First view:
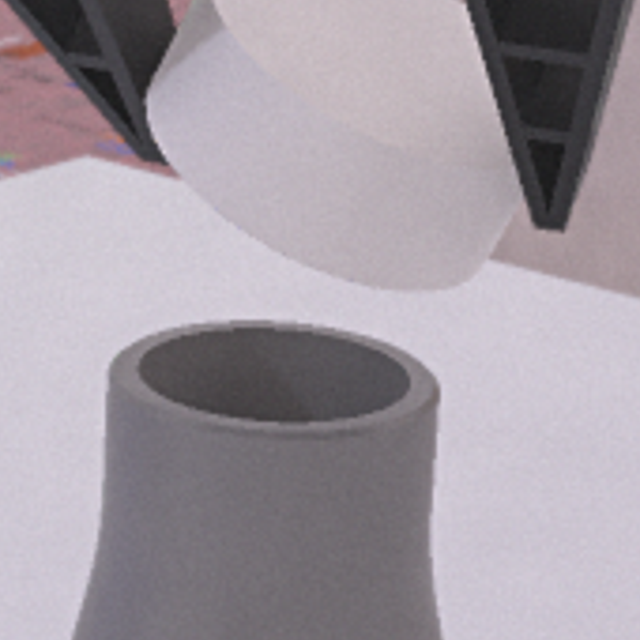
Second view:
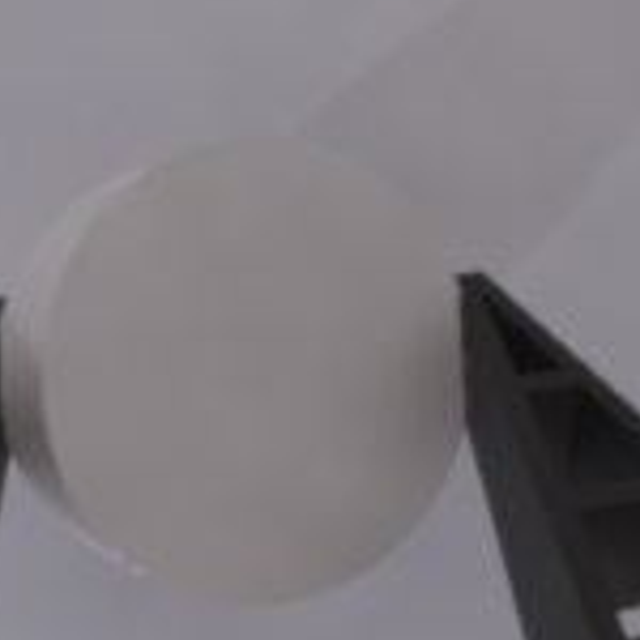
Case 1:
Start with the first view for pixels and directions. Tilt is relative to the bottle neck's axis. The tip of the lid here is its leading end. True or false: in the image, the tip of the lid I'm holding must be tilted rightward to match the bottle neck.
True
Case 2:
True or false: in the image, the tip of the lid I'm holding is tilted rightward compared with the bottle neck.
False
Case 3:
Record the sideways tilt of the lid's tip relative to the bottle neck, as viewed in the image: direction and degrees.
Left, 22°
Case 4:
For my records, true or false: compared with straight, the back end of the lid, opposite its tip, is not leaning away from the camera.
True
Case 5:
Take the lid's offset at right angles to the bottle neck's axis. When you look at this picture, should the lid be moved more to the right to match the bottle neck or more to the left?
left
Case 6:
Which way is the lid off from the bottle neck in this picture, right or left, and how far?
Right, 4.0 mm
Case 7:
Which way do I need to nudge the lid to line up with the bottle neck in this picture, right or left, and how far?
Left, 4.0 mm
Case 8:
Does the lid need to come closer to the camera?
No.
